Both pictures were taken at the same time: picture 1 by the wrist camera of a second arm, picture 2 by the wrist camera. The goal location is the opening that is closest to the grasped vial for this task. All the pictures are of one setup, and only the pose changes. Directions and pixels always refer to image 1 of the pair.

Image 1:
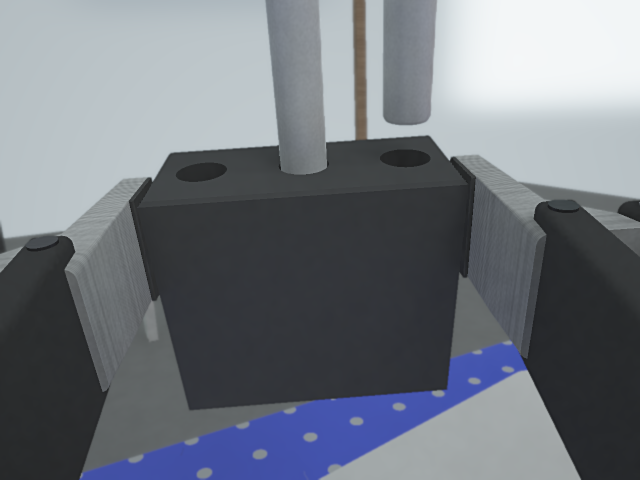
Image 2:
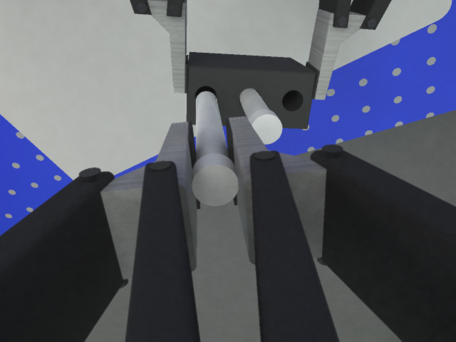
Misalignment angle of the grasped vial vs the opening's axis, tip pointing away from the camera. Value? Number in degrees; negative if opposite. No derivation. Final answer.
0.0
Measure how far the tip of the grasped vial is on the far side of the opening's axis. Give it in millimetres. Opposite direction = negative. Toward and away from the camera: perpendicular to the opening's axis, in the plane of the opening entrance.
+0.1

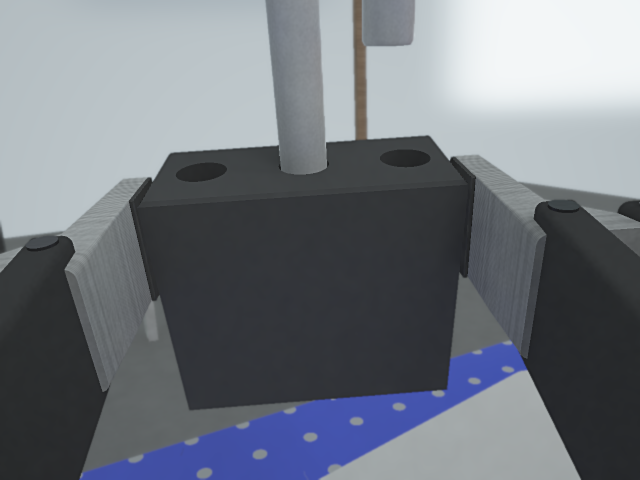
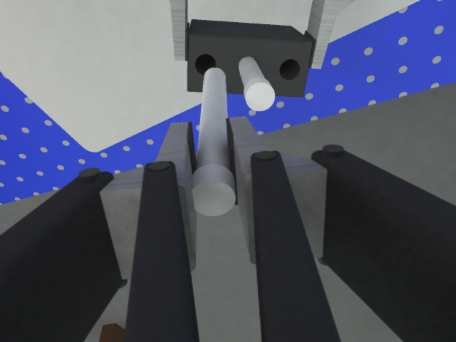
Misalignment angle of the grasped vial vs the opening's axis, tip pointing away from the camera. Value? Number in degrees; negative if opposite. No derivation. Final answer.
-5.5
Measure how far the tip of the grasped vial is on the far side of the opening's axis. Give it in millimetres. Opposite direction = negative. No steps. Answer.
-1.0

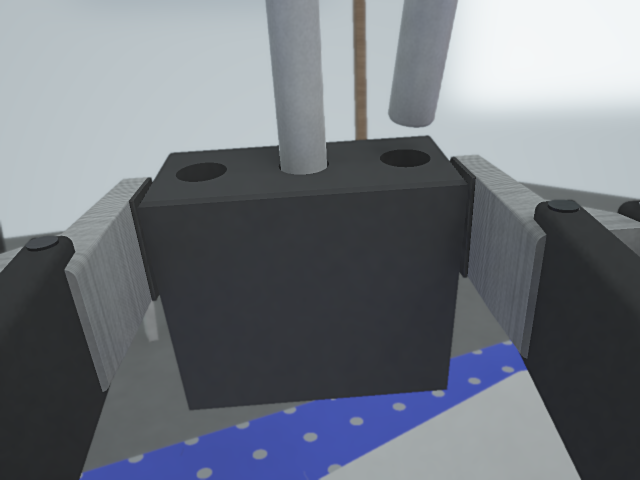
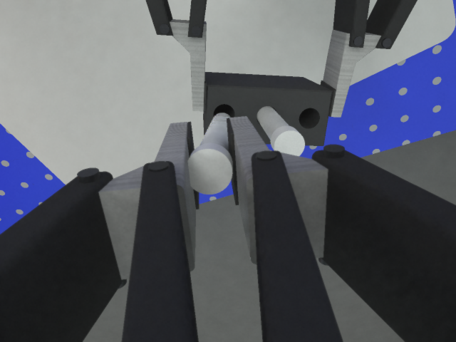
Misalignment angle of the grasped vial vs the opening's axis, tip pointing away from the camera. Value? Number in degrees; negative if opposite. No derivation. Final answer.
+4.3
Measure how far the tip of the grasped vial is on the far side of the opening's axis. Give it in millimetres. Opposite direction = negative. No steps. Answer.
+2.6
